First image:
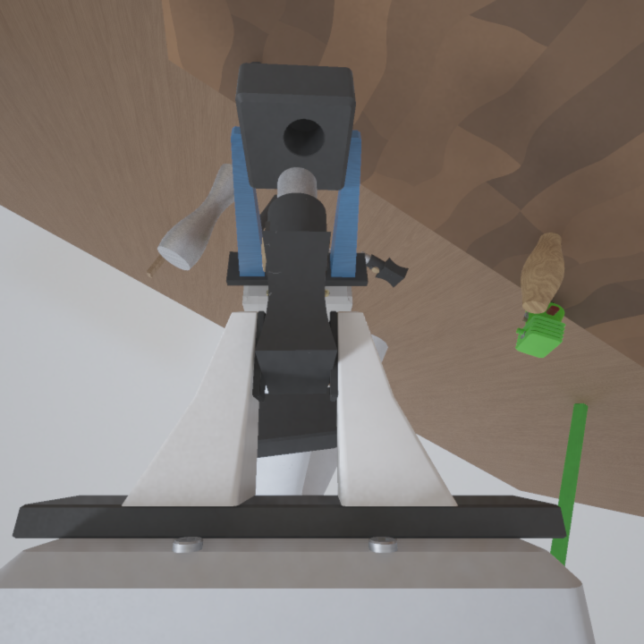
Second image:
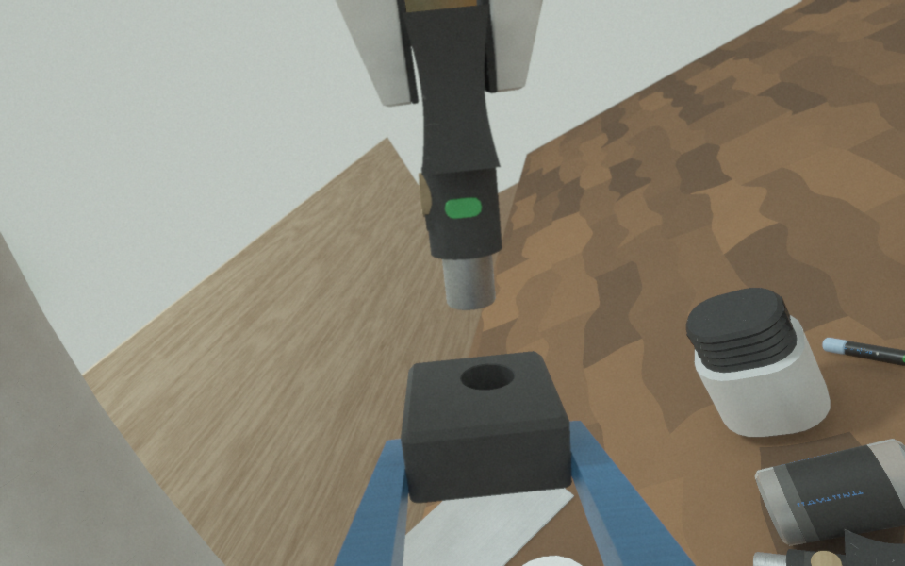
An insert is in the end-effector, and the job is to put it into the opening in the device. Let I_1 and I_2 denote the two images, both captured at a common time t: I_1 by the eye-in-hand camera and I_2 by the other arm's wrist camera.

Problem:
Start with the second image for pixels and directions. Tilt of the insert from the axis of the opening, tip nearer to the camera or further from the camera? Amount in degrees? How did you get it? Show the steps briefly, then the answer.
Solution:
If it were straight, the insert would be seen about 70° from end-on
It's seen about 70° from end-on
Its back end leans 70 - 70 = 0°
Final answer: 0°

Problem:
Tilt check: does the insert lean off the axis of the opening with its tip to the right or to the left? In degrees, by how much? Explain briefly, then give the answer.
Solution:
Tip at [471, 301]
50 mm back along its center line: [452, 106]
If it were straight, that would be at [452, 106]
The difference has a component of 0.0 px to the left
At about 4.17 px/mm, that's 0.0 / 4.17 = 0.0 mm
Its back end leans asin(0.0 / 50) = 0° that way
Final answer: 0°

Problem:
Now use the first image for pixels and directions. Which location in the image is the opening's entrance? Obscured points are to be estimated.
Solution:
[304, 138]

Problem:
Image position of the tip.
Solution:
[297, 182]

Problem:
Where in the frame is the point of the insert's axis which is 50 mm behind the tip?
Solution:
[297, 313]

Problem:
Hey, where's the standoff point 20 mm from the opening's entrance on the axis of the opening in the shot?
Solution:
[304, 177]

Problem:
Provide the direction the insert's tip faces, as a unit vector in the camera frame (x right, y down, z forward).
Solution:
[-0.03, -0.90, 0.44]

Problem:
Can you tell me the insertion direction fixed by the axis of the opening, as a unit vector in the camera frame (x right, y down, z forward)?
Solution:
[-0.03, -0.90, 0.44]

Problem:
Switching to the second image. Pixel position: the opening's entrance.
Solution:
[487, 376]

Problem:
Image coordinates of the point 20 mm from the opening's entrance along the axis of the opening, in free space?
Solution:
[481, 309]

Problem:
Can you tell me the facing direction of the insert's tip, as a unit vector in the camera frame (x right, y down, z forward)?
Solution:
[0.10, 0.95, 0.31]

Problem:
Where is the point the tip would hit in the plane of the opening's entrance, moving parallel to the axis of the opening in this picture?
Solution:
[478, 376]

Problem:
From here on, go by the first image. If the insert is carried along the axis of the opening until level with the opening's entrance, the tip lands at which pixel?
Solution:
[297, 138]
